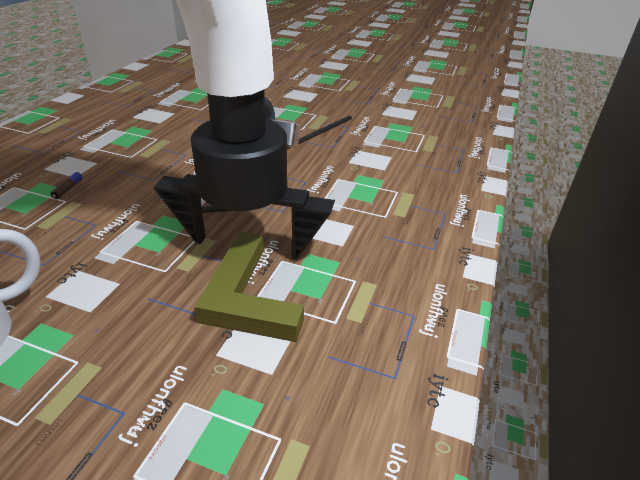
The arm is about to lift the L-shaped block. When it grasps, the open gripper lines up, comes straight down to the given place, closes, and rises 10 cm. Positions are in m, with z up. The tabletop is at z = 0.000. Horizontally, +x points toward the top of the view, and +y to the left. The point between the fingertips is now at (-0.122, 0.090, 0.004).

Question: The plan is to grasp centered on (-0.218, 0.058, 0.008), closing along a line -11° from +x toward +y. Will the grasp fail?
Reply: No
